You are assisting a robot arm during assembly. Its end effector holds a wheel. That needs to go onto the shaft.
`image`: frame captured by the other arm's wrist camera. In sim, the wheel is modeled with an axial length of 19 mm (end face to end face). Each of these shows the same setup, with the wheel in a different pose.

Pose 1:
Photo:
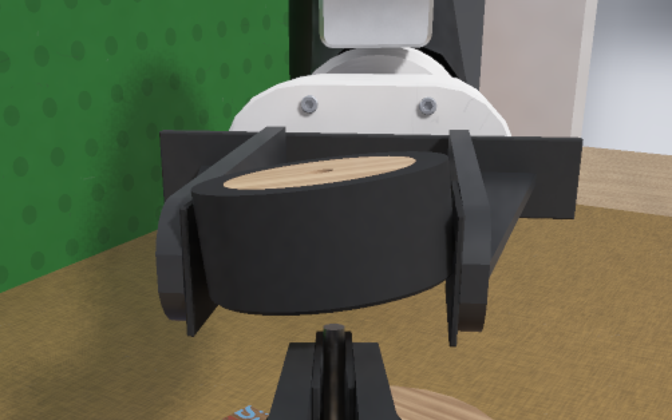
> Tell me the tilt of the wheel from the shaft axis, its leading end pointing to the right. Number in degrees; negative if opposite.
7

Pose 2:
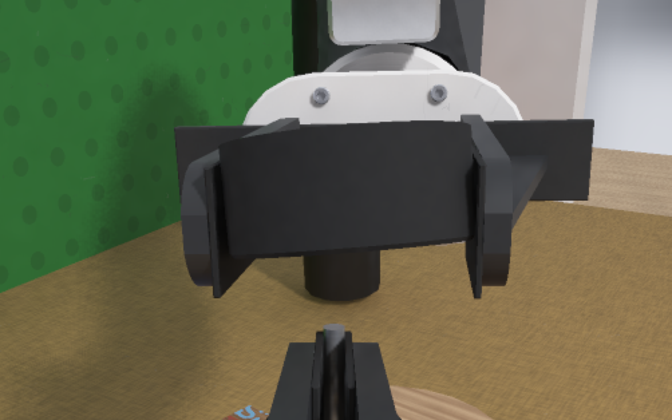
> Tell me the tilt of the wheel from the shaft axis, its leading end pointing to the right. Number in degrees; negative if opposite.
5

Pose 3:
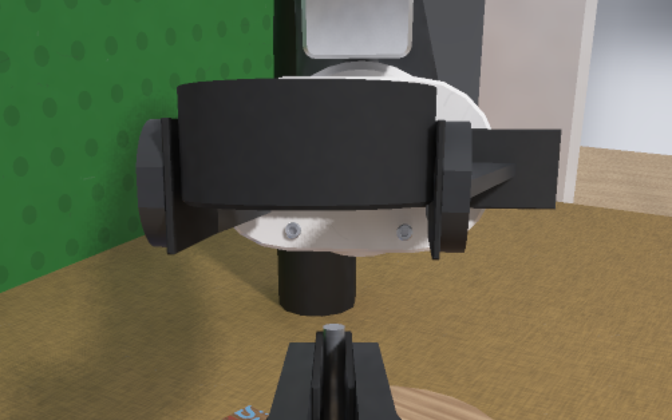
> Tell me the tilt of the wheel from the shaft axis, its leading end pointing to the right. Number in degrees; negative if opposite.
0

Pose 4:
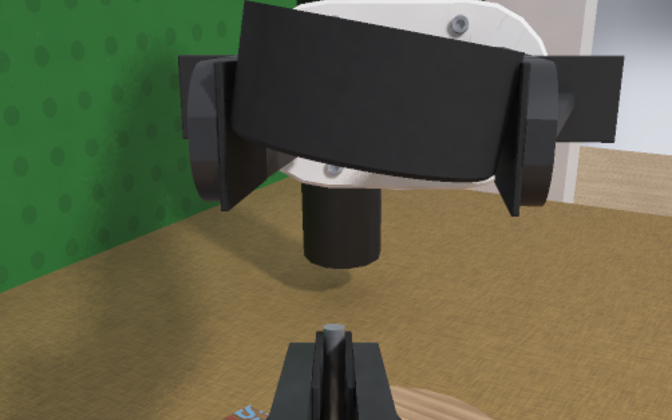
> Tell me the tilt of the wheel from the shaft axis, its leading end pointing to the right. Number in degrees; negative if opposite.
-10

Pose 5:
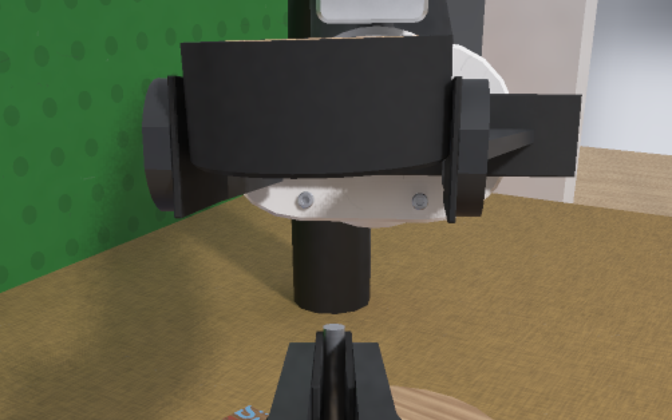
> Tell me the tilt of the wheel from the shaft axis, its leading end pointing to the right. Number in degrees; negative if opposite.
2

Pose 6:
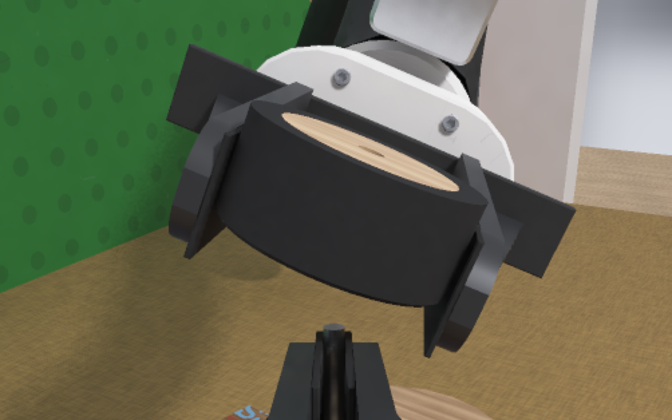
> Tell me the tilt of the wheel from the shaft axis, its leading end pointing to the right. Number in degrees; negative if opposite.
-22

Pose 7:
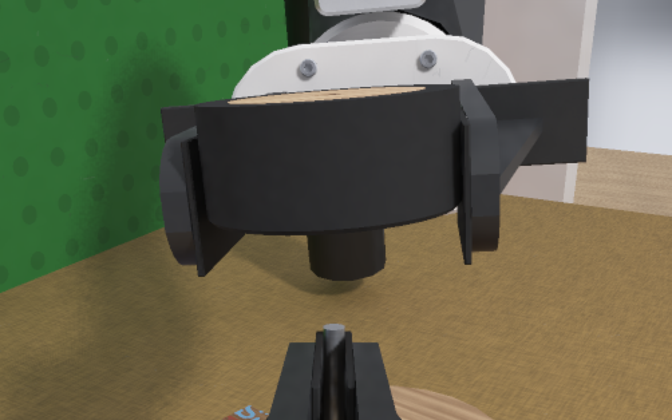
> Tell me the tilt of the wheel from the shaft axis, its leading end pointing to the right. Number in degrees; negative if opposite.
4

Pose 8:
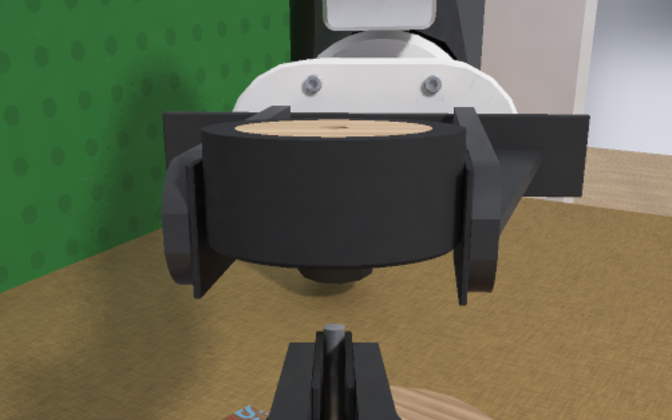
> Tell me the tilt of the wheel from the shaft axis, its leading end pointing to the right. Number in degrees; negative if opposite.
0
